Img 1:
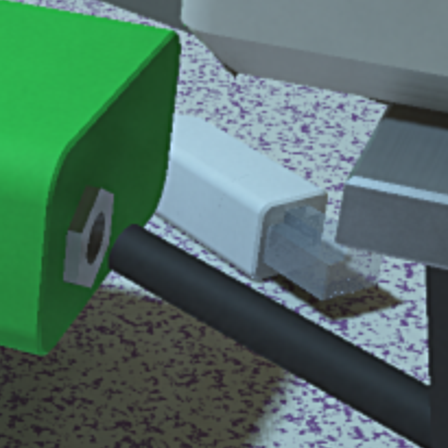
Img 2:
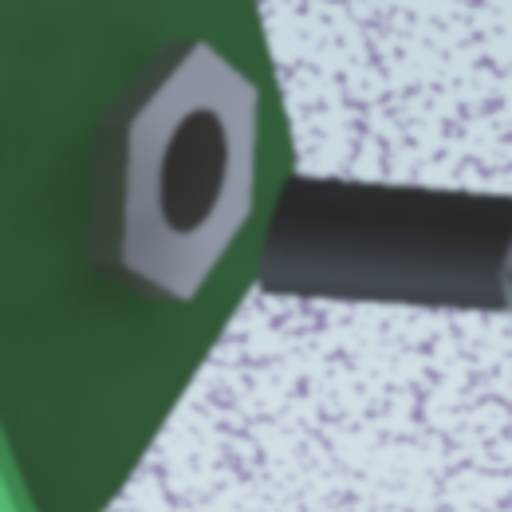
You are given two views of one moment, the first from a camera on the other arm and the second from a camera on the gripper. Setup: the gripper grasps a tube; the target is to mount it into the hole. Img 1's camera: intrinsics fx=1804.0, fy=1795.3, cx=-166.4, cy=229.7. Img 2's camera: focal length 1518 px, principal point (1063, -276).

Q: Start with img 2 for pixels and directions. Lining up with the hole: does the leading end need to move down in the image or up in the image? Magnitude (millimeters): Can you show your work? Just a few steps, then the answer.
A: Leading end at (276, 233), hole at (194, 170)
Gap along the axis ≈ 4.6 mm
Pushed straight in, it lands at (194, 233)
Its miss has a component of 64.5 px down in the image
Scale that way ≈ 18.71 px/mm
Offset = 64.5 / 18.71 = 3.4 mm
=> 3.4 mm up
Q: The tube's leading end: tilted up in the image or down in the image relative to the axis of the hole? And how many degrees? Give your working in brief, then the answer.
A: Leading end at (276, 233)
10 mm back along its center line: (461, 249)
If it were straight, that would be at (452, 233)
The difference has a component of 16.8 px down in the image
At about 18.45 px/mm, that's 16.8 / 18.45 = 0.9 mm
Its rear end leans asin(0.9 / 10) = 5° that way, so its leading end points up in the image
=> 5° up
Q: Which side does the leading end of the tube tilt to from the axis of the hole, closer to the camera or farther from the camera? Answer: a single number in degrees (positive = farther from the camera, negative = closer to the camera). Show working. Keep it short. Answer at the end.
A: If it were straight, the tube would be seen about 64° from end-on
It's seen about 81° from end-on
Its rear end leans 81 - 64 = 17° farther from the camera, so its leading end points closer to the camera
=> -17
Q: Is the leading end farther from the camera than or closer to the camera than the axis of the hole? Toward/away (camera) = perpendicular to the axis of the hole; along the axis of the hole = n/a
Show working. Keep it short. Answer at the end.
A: Img 2: leading end at (276, 233), hole at (194, 170)
Img 1: leading end at (123, 247), hole at (95, 238)
Let g be the gap along the axis, d the offset away from img 2's camera, and s the offset downward in img 2
s ≈ 3.4 mm
In img 2 it looks 4.6 mm out along the axis: 0.88 g + 0.48 d - 0.01 s = 4.6
In img 1 it looks 0.2 mm across the axis (down is positive): 0.97 d - 0.24 s = 0.2
Solving: g = 4.7 mm, d = 1.0 mm
=> farther
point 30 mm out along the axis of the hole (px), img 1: (333, 293)
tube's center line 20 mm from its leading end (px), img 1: (261, 324)
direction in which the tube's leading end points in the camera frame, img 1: [-0.73, -0.46, 0.51]
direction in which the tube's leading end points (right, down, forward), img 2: [-0.95, -0.18, -0.25]
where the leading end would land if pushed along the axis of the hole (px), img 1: (88, 238)
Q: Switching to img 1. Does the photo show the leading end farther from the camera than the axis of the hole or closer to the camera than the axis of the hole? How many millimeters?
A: 3.6 mm closer
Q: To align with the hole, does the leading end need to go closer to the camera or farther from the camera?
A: farther
